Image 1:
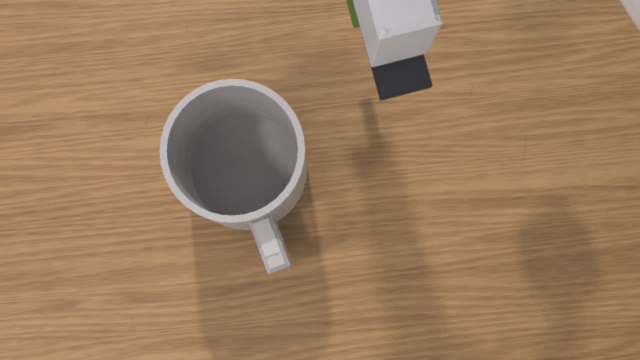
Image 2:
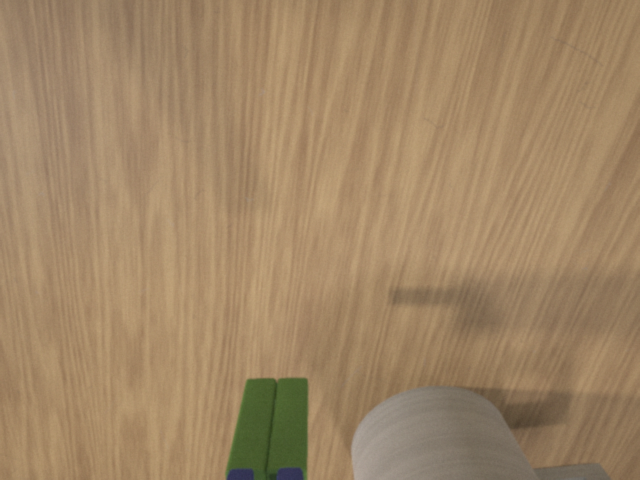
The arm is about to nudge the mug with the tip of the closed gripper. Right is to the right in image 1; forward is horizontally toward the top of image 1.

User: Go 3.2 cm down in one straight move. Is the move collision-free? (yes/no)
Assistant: yes
